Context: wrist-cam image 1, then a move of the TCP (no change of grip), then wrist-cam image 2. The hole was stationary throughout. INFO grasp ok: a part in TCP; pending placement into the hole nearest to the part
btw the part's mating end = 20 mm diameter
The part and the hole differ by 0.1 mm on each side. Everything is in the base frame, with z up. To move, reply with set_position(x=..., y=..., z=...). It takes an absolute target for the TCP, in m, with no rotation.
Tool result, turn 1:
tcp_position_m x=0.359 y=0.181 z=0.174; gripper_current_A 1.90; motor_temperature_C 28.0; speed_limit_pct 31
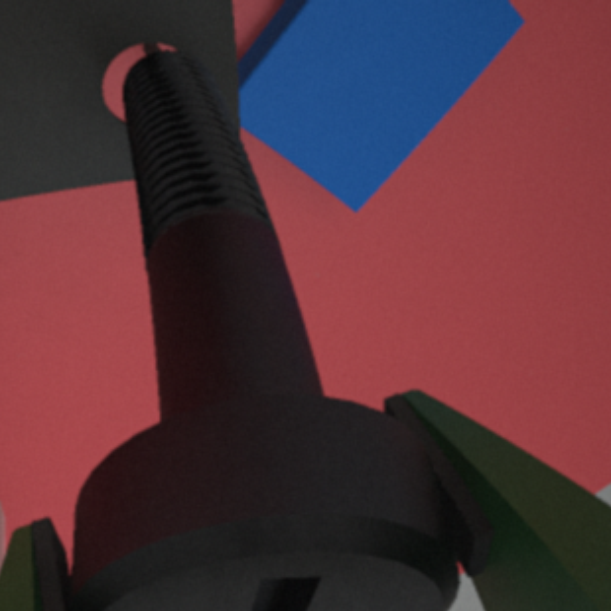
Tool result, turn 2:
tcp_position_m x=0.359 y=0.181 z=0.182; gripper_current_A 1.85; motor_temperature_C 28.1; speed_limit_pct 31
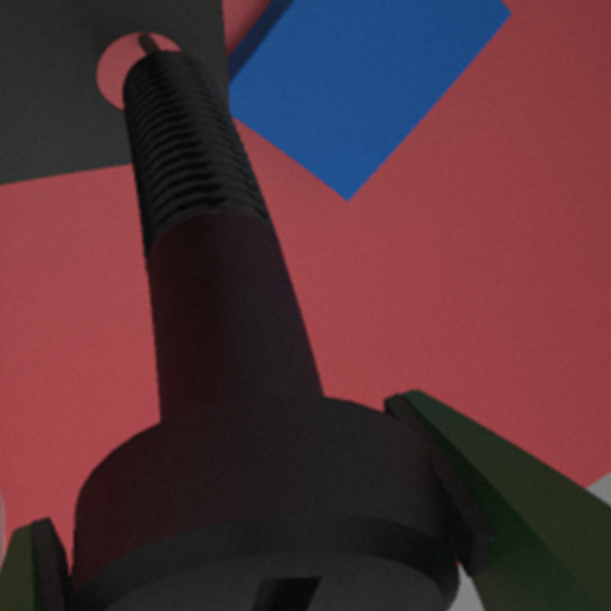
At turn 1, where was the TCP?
x=0.359 y=0.181 z=0.174
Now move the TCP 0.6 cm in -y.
set_position(x=0.359, y=0.175, z=0.182)
